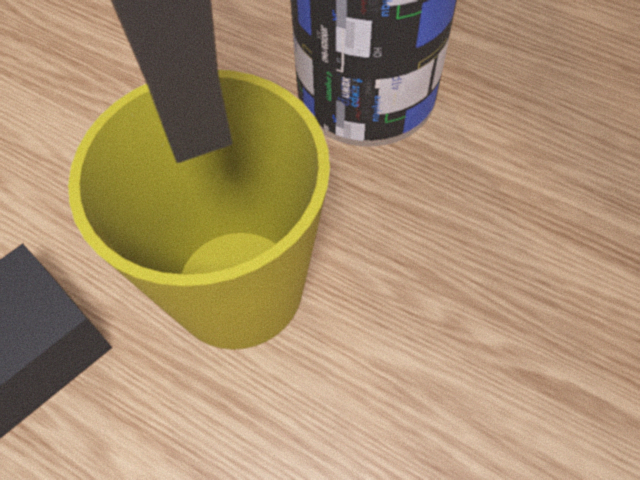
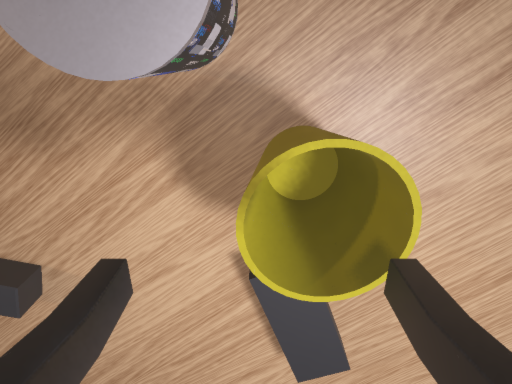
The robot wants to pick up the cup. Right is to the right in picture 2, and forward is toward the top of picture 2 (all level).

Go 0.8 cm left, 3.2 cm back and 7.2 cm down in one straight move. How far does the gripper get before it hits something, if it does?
About 6.2 cm
